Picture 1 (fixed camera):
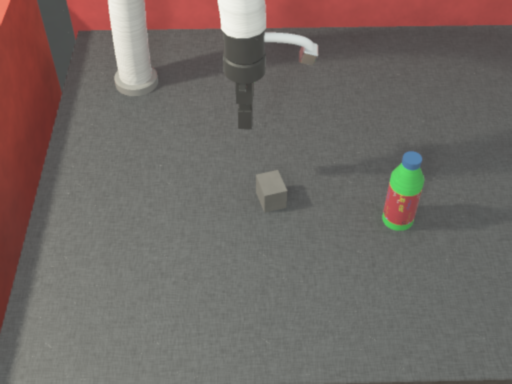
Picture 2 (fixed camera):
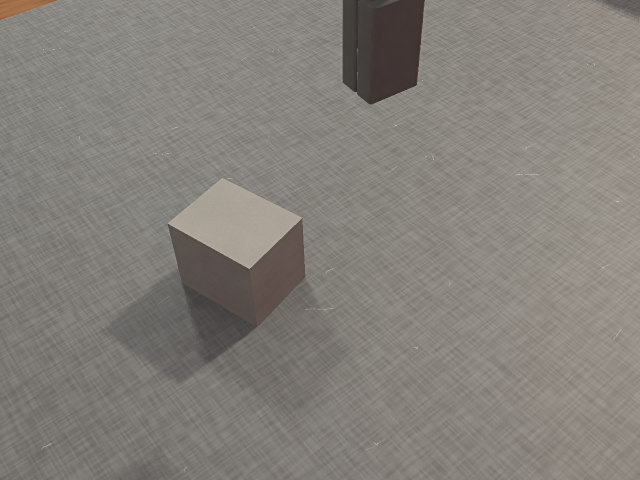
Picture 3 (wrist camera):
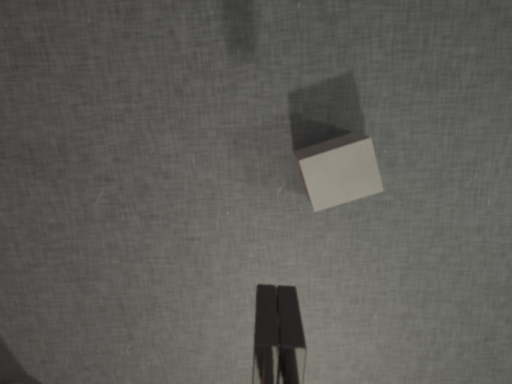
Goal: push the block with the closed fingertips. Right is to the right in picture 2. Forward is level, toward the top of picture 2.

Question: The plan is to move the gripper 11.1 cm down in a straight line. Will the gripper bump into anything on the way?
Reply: No
